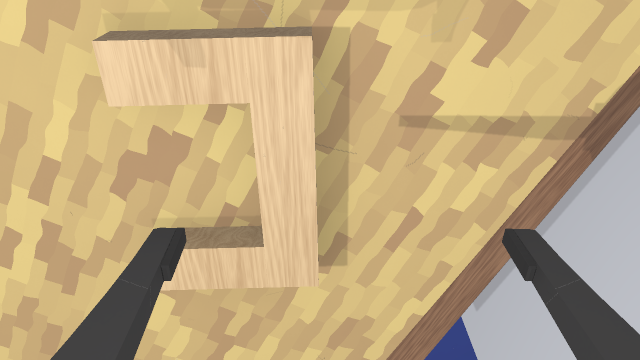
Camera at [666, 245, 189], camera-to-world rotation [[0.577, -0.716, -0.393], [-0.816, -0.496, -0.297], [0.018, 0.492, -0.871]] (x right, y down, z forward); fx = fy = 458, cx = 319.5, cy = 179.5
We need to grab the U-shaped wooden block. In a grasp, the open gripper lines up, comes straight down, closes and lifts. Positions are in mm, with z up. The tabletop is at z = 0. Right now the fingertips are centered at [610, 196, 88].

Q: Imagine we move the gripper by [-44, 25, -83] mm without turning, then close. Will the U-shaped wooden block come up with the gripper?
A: Yes.
